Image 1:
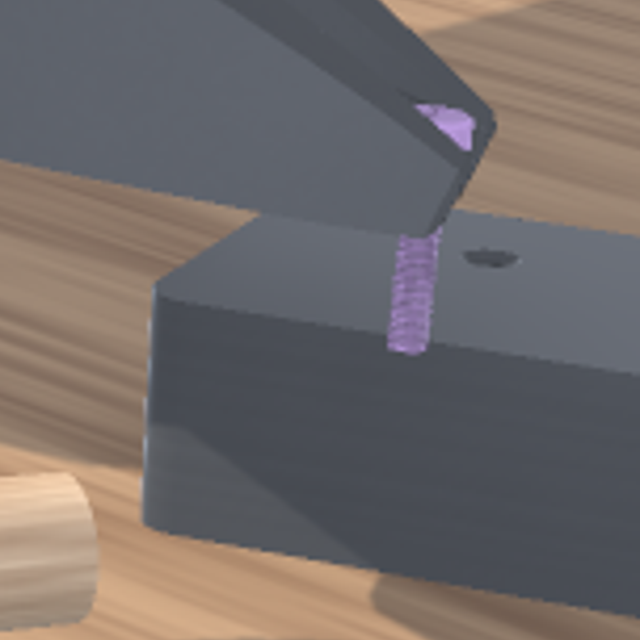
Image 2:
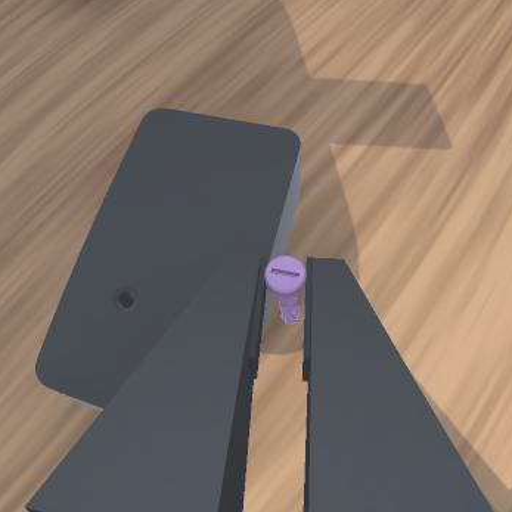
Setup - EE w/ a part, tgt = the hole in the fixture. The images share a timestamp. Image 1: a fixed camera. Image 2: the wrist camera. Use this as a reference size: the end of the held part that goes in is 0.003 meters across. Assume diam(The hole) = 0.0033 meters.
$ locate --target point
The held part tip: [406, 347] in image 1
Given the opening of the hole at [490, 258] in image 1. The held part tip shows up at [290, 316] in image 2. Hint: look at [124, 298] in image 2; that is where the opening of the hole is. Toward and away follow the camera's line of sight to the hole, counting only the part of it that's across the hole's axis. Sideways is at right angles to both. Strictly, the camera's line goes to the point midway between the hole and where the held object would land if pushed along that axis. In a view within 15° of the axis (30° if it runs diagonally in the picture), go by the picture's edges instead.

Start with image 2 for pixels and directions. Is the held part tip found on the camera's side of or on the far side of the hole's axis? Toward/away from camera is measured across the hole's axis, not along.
camera's side

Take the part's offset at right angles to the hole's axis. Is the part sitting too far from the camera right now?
No

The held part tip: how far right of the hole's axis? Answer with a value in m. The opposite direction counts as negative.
0.0242

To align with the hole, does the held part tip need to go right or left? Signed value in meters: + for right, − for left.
-0.0242

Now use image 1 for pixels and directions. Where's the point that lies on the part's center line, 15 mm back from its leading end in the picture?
[429, 143]

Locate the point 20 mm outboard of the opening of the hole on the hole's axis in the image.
[509, 2]

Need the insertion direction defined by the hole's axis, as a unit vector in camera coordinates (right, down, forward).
[-0.03, 0.93, 0.36]

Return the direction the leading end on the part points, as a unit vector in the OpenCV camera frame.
[-0.07, 0.94, 0.34]

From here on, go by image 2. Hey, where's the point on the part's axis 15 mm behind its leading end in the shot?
[285, 279]

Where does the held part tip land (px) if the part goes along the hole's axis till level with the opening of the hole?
[290, 318]

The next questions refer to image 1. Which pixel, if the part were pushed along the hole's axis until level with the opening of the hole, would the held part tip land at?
[405, 363]

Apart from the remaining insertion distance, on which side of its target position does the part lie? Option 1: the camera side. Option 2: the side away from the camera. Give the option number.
1

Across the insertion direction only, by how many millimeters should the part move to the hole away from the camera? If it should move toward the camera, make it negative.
+28.6 mm
